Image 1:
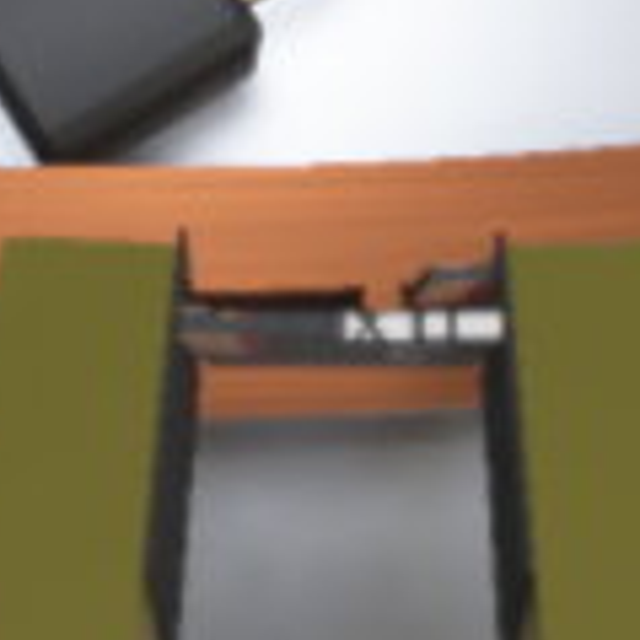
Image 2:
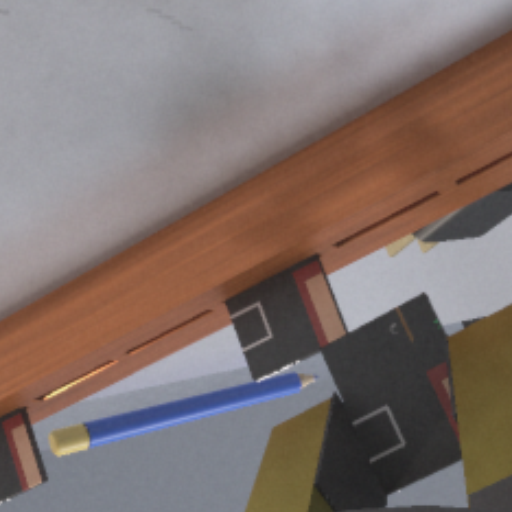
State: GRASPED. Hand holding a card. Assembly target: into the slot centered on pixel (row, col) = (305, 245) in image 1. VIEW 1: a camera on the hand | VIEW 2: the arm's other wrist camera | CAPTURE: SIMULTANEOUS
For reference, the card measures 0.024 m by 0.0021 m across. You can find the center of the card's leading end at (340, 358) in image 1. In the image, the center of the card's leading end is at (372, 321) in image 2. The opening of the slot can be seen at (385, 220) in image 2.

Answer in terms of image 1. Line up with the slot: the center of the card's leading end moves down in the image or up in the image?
up

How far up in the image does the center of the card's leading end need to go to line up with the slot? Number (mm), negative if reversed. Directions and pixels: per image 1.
+7.3

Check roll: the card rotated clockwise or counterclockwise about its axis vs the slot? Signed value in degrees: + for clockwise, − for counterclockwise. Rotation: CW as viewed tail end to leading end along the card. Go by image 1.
+3.4

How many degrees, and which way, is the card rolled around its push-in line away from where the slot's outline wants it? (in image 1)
3.4° clockwise.

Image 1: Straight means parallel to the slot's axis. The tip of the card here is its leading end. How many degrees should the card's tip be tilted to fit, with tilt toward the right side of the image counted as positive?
-3.5°

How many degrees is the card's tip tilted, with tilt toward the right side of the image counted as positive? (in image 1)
3.5°
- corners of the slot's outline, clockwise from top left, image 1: (127, 294), (362, 288), (364, 314), (128, 320)
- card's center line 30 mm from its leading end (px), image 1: (341, 329)
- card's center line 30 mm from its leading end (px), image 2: (437, 460)
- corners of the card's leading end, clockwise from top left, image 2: (319, 348), (423, 291), (426, 293), (323, 348)
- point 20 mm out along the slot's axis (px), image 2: (421, 307)
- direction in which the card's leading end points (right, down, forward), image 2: [-0.42, -0.89, 0.16]
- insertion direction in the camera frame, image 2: [-0.37, -0.92, 0.15]
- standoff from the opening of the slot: 19.8 mm
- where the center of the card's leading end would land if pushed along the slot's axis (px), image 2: (336, 231)
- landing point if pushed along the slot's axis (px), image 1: (328, 373)
